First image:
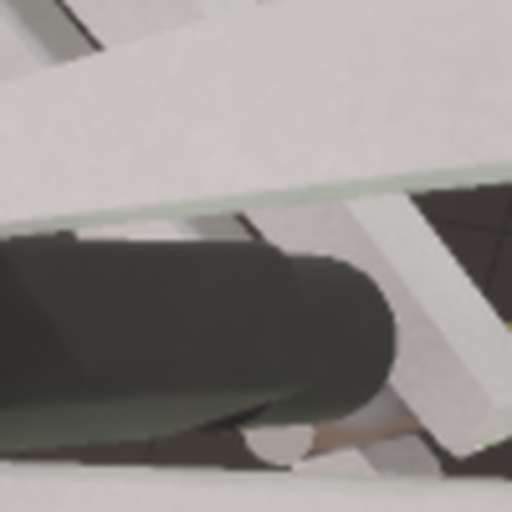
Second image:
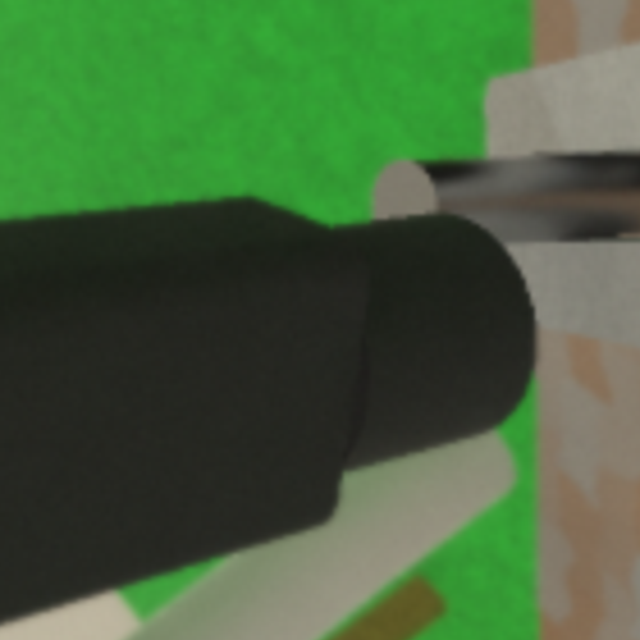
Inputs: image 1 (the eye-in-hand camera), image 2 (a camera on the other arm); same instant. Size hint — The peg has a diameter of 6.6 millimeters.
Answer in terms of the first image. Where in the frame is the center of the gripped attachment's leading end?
[310, 339]
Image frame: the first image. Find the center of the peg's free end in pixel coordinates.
[277, 429]
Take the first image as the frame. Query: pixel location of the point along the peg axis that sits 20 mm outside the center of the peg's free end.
[141, 457]
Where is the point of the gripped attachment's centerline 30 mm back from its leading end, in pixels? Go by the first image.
[93, 347]
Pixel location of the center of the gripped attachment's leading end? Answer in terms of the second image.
[448, 324]
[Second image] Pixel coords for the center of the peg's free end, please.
[403, 206]
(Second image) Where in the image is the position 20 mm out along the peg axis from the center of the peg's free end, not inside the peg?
[167, 219]
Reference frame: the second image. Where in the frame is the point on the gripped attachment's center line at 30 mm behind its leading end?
[77, 399]
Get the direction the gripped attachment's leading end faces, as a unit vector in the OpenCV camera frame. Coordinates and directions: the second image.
[0.76, -0.07, 0.64]
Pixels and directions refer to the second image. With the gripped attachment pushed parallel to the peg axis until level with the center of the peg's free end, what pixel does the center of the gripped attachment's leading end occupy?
[455, 323]
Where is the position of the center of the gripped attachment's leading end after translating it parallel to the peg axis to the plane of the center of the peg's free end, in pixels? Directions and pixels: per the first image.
[314, 338]
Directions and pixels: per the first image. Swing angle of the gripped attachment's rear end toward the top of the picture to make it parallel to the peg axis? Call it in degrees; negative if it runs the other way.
-4
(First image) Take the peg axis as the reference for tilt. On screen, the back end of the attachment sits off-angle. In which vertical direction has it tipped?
Up
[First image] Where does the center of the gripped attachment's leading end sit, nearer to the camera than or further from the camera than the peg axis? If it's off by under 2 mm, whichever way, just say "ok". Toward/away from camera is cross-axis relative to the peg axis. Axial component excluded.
nearer
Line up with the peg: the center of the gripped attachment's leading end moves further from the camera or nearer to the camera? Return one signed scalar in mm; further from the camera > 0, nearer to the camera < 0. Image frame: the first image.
5.4
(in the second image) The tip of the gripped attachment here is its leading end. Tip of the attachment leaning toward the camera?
No
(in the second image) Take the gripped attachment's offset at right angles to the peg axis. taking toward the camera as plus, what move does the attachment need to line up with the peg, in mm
-3.9 mm
